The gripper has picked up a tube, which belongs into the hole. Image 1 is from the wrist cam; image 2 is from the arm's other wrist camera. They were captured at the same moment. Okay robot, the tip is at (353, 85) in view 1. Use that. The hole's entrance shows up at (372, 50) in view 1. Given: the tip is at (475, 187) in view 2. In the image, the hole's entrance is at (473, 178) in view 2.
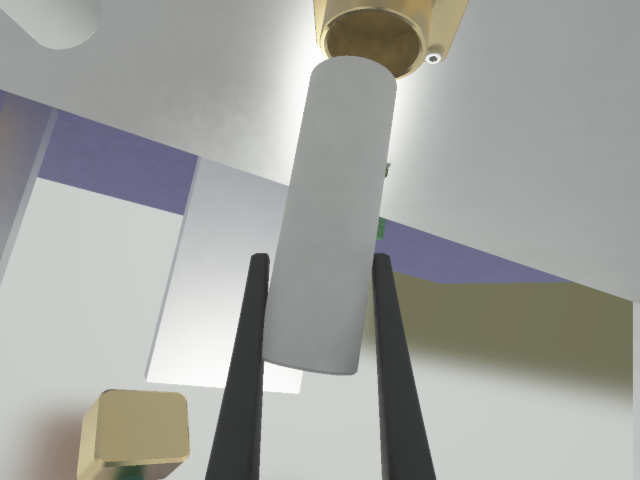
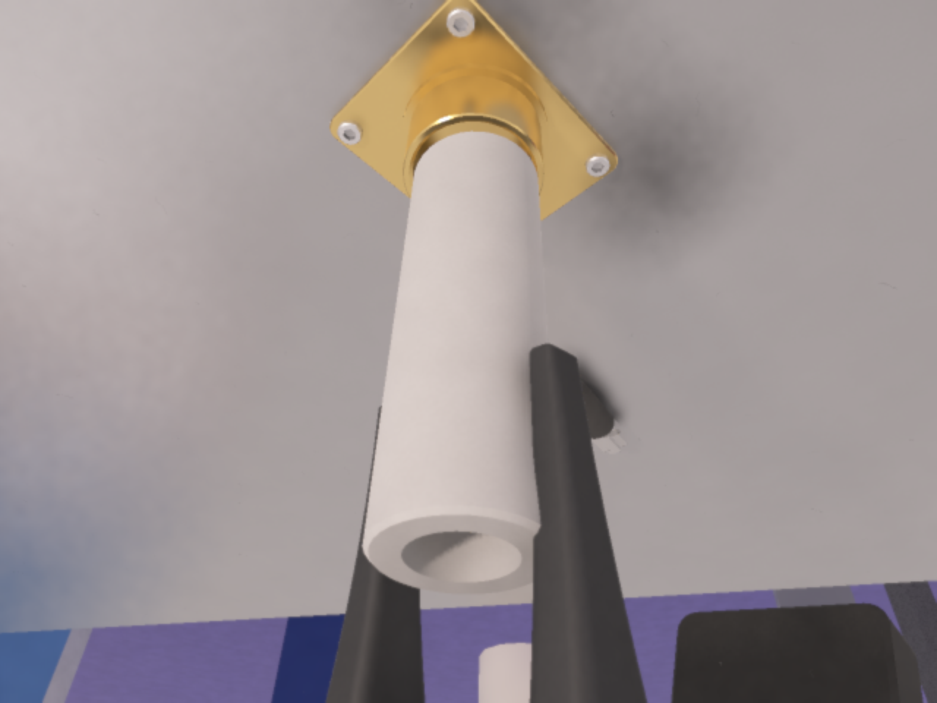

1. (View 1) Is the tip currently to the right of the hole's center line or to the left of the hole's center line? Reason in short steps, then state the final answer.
Tip at (353, 85), hole at (372, 50)
Gap along the axis ≈ 11.9 mm
Pushed straight in, it lands at (358, 56)
Its miss has a component of 13.1 px to the left
Scale that way ≈ 2.87 px/mm
Offset = 13.1 / 2.87 = 4.6 mm
So: Left

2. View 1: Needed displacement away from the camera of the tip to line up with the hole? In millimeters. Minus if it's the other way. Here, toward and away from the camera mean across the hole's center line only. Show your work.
View 1: tip at (353, 85), hole at (372, 50)
View 2: tip at (475, 187), hole at (473, 178)
Let g be the gap along the axis, d the offset away from view 1's camera, and s the offset to the right in view 1
s ≈ -4.6 mm
In view 1 it looks 11.6 mm out along the axis: 0.78 g + 0.62 d + 0.01 s = 11.6
In view 2 it looks 2.0 mm out along the axis: 0.57 g - 0.59 d + 0.57 s = 2.0
Solving: g = 12.0 mm, d = 3.7 mm
So: -3.7
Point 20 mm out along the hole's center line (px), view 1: (363, 102)
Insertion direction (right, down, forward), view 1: [0.16, -0.96, 0.21]
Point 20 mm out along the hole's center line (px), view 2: (471, 227)
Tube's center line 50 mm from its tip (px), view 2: (469, 341)
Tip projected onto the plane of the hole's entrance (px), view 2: (476, 159)
